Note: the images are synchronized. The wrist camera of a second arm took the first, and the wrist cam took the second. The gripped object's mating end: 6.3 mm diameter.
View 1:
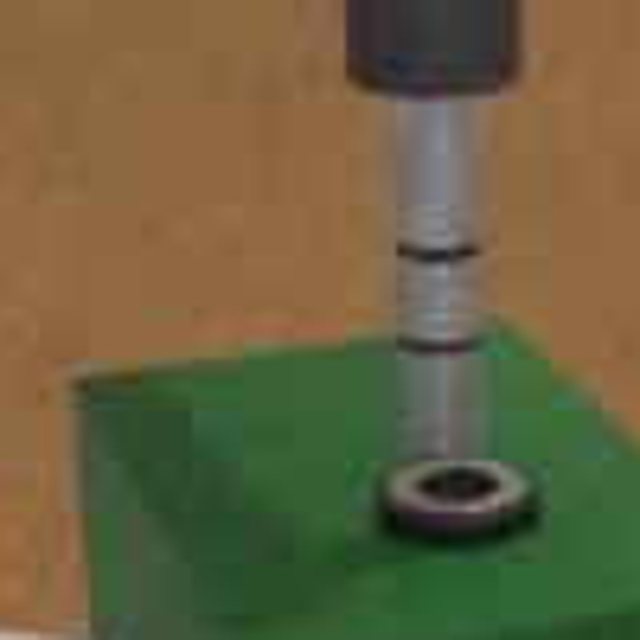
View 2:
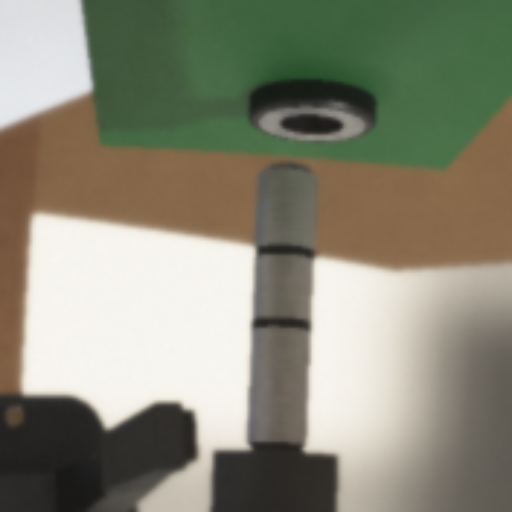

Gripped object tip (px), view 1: (442,448)
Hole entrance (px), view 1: (457,485)
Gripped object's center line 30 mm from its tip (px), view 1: (434,74)
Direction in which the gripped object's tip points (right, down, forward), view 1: [0.02, 0.91, 0.41]
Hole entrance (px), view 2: (312,124)
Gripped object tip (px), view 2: (288,168)
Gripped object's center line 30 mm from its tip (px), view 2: (276,452)
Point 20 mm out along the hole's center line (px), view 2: (303,311)
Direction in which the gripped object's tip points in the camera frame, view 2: [0.04, -1.00, -0.03]
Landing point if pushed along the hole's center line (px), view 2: (290,129)
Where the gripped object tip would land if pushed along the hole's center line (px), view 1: (443,499)

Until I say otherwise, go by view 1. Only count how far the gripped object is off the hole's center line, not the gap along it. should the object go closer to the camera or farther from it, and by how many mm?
farther from the camera, 3 mm

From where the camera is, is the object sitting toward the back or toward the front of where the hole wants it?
front

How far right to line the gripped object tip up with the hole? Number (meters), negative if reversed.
0.001

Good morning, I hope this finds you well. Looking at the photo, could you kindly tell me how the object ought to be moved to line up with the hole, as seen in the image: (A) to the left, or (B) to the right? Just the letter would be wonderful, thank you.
B

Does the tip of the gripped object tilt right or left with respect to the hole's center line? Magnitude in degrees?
0.0 degrees
